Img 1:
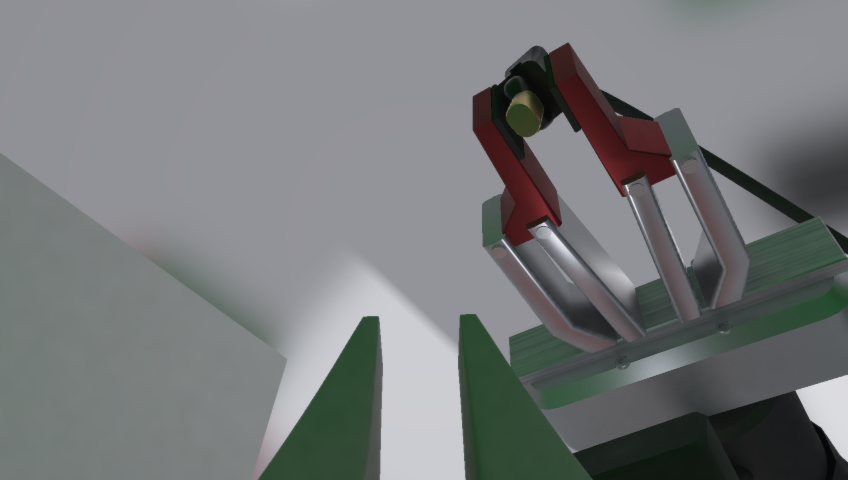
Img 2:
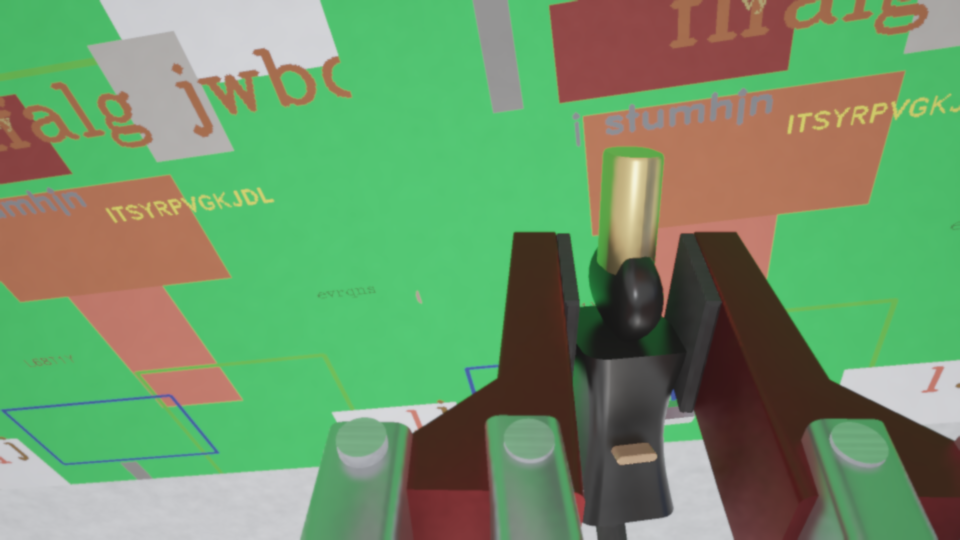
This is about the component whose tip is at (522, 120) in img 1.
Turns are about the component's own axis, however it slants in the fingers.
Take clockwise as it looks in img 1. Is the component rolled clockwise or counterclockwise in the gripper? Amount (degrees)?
counterclockwise, 12°

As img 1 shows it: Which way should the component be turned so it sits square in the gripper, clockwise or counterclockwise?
clockwise

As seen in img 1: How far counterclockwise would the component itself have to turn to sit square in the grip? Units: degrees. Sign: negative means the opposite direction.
-12

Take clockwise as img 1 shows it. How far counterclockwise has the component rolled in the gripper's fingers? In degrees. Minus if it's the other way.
12
